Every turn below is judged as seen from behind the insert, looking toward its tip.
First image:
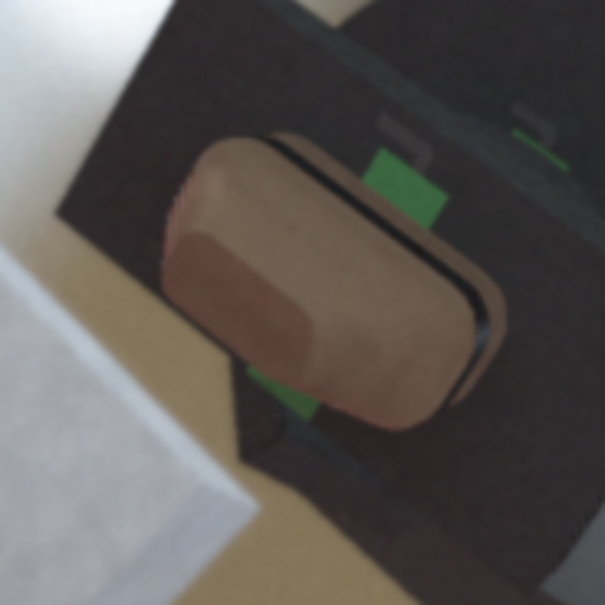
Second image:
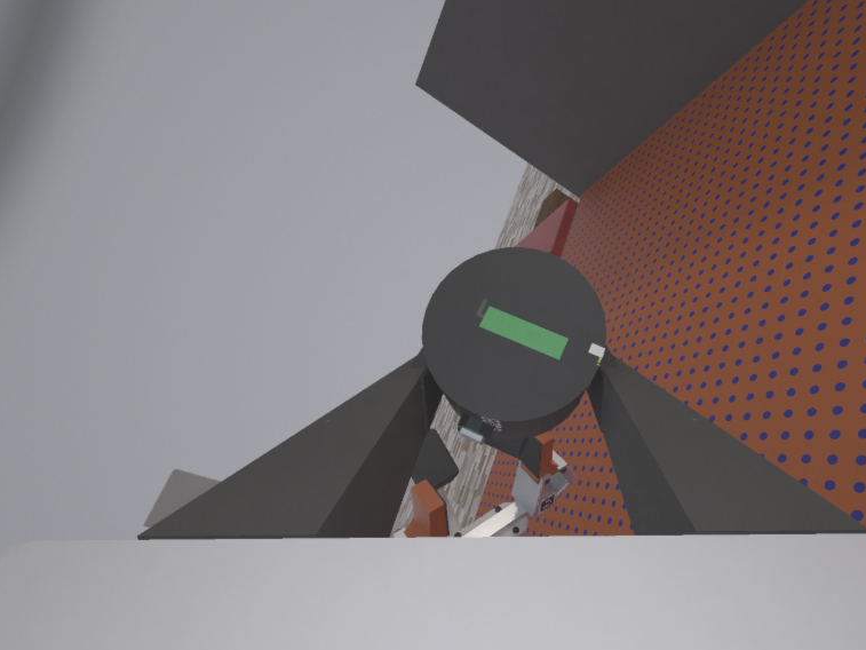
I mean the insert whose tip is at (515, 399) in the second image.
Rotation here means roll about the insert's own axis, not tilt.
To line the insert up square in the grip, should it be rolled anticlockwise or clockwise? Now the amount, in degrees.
anticlockwise, 24°
